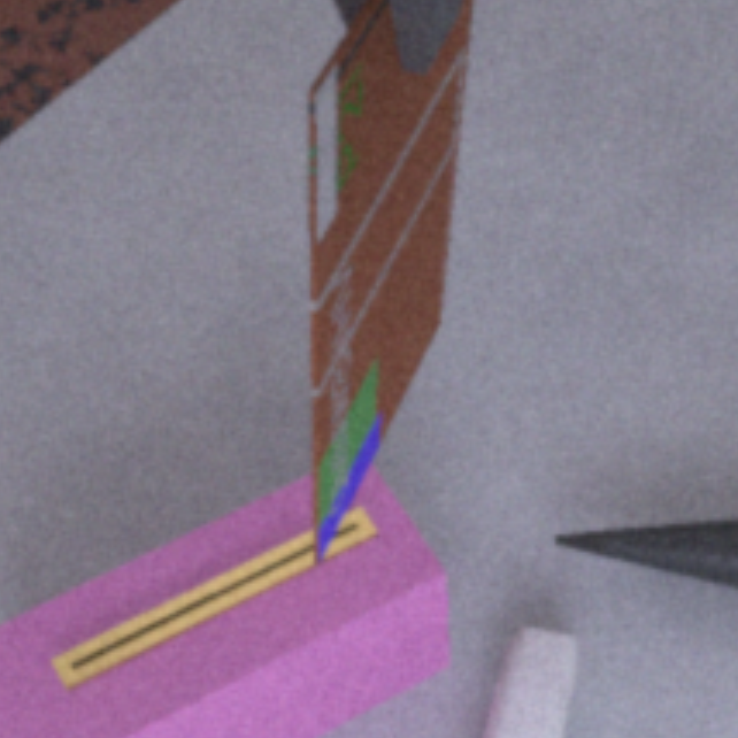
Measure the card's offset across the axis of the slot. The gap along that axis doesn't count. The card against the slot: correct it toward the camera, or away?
toward the camera
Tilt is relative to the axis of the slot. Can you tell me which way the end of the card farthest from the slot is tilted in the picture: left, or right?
Right
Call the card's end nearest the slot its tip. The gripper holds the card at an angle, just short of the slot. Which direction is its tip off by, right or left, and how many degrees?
Left, 6 degrees
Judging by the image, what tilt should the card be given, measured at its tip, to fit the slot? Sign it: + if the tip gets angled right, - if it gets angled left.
6°
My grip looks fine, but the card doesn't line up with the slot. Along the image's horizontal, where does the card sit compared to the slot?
To the right of it.
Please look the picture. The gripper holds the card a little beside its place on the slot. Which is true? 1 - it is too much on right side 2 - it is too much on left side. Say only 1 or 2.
1
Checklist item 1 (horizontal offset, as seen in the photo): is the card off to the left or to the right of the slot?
Right
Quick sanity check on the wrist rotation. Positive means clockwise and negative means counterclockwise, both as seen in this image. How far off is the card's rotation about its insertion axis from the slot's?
-39°
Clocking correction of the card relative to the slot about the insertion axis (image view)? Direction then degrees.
CW 39 deg
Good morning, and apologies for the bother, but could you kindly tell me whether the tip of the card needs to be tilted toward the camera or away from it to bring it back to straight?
Away
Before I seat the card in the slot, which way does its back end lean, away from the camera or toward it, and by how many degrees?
Away from the camera, by 2 degrees.
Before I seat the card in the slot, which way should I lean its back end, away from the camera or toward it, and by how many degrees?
Toward the camera, by 2 degrees.
